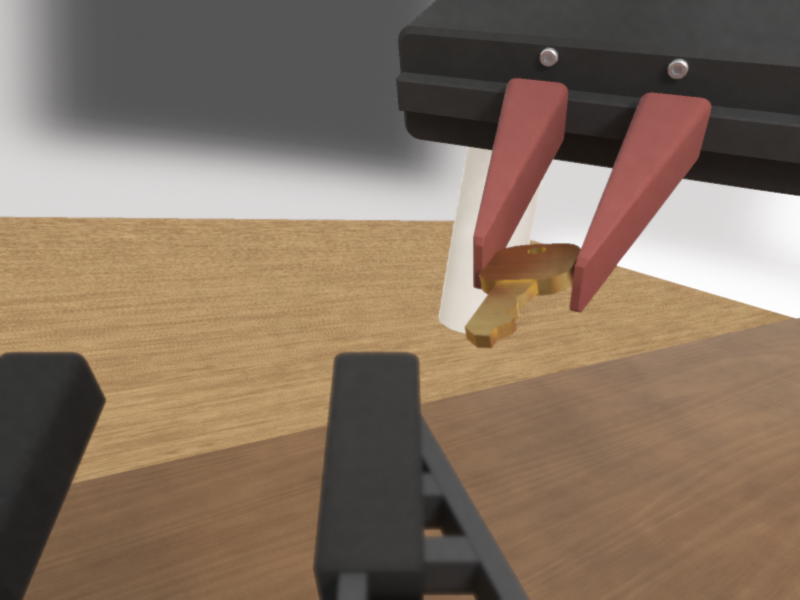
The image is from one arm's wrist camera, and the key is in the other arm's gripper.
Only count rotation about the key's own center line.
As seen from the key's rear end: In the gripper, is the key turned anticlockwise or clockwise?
Clockwise
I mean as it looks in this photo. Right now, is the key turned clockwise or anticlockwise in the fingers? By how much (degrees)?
Anticlockwise, 15°
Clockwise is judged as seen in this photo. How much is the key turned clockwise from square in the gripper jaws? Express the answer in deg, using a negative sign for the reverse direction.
-15
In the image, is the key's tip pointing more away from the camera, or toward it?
Toward
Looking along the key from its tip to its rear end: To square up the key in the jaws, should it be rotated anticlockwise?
No
